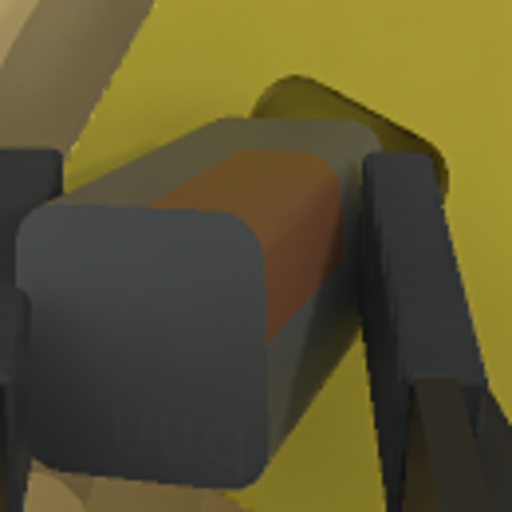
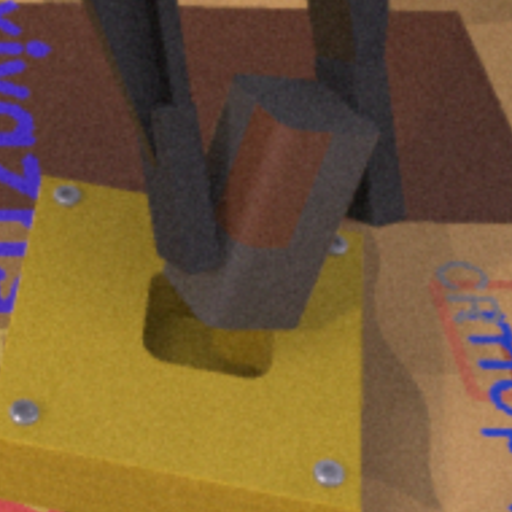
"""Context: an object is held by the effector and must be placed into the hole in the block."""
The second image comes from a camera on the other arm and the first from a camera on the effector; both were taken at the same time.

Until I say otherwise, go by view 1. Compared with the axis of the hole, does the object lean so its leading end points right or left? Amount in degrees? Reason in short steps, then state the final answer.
Leading end at (289, 215)
30 mm back along its center line: (179, 308)
If it were straight, that would be at (273, 228)
The difference has a component of 94.5 px left
At about 12.59 px/mm, that's 94.5 / 12.59 = 7.5 mm
Its tail end leans asin(7.5 / 30) = 14° that way, so its leading end points right
Answer: right, 14°
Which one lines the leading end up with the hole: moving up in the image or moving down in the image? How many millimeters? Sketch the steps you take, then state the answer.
Leading end at (289, 215), hole at (321, 205)
Gap along the axis ≈ 4.8 mm
Pushed straight in, it lands at (291, 214)
Its miss has a component of 9.1 px down in the image
Scale that way ≈ 9.81 px/mm
Offset = 9.1 / 9.81 = 0.9 mm
Answer: up, 0.9 mm
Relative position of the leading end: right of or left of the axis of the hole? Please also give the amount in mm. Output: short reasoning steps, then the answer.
Leading end at (289, 215), hole at (321, 205)
Gap along the axis ≈ 4.8 mm
Pushed straight in, it lands at (291, 214)
Its miss has a component of 30.5 px left
Scale that way ≈ 9.44 px/mm
Offset = 30.5 / 9.44 = 3.2 mm
Answer: left, 3.2 mm
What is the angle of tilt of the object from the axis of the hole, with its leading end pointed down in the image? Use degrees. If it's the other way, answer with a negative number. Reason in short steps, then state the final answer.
Leading end at (289, 215)
30 mm back along its center line: (179, 308)
If it were straight, that would be at (273, 228)
The difference has a component of 82.2 px down in the image
At about 13.26 px/mm, that's 82.2 / 13.26 = 6.2 mm
Its tail end leans asin(6.2 / 30) = 12° that way, so its leading end points up in the image
Answer: -12
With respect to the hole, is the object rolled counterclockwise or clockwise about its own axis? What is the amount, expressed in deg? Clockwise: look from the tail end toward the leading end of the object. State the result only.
counterclockwise, 28°
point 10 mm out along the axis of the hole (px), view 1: (319, 207)
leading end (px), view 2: (229, 296)
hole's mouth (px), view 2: (209, 322)
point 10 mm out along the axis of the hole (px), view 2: (220, 283)
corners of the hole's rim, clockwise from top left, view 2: (152, 264), (276, 288), (271, 383), (139, 357)
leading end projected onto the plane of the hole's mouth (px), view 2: (224, 314)
